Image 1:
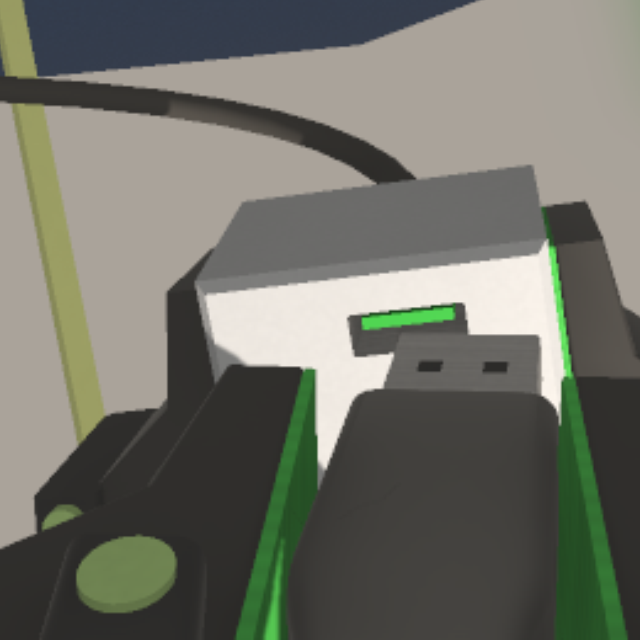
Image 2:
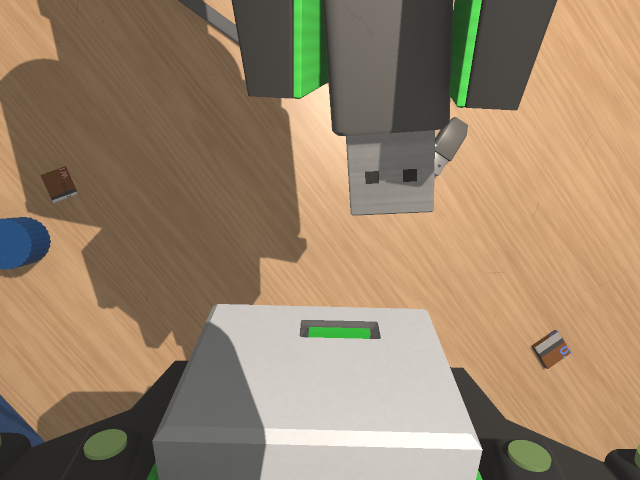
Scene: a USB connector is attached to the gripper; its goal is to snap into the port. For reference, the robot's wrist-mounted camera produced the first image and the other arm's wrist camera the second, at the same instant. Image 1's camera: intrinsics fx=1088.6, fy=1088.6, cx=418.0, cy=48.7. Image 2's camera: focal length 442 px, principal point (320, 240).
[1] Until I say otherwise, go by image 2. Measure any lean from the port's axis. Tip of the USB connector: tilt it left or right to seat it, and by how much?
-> Left by 6.0°
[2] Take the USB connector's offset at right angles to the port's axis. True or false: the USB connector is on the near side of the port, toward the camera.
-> False
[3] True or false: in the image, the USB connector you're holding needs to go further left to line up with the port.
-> True
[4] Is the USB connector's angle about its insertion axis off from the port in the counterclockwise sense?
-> No.
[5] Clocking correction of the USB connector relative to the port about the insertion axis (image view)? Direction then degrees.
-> CCW 5.0 deg
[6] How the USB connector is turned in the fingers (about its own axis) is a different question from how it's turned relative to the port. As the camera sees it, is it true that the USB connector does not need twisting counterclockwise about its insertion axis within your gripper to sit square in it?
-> Yes
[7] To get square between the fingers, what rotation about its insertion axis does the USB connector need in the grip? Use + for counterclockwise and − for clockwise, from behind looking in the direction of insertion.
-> -4.7°
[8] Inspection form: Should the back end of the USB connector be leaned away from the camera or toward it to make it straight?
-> The back end should be leaned 1.5° away from the camera.
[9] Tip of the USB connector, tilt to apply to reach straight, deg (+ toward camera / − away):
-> 1.5°
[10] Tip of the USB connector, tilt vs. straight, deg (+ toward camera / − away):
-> -1.5°
